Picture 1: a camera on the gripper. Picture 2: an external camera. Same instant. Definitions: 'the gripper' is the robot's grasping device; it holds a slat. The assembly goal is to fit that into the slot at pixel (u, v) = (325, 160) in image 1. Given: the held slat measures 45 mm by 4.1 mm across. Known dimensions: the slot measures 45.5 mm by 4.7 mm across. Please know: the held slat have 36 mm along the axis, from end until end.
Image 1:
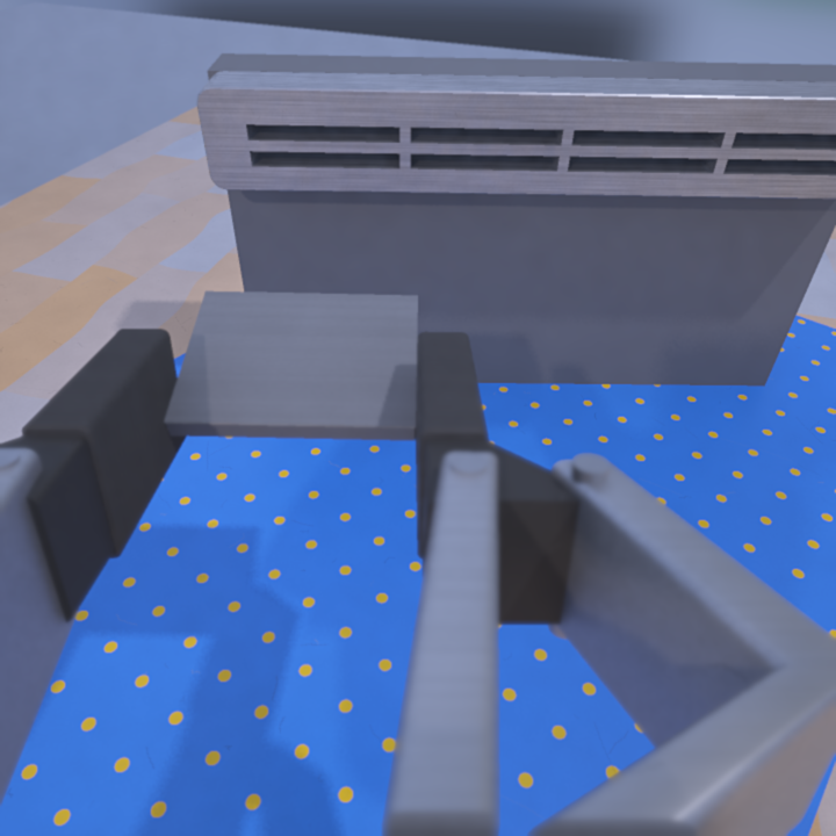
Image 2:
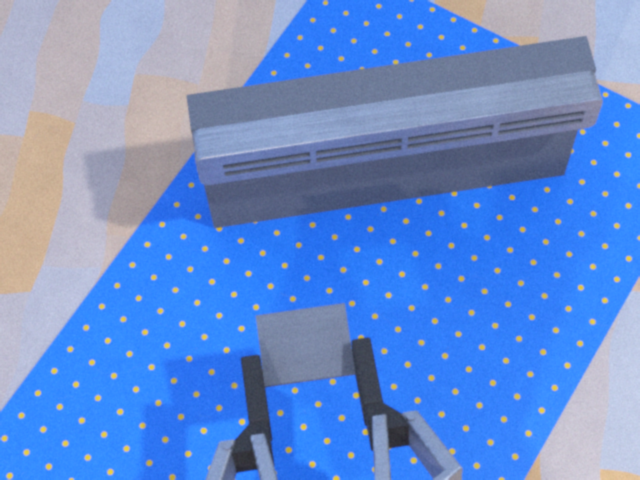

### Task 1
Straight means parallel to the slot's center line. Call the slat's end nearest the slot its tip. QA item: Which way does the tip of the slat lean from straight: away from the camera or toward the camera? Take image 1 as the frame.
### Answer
The tip leans 10° toward the camera.
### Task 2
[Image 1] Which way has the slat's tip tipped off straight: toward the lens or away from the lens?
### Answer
Toward the lens, by 10°.
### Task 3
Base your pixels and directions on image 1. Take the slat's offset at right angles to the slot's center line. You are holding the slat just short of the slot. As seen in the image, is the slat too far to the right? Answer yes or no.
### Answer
Yes
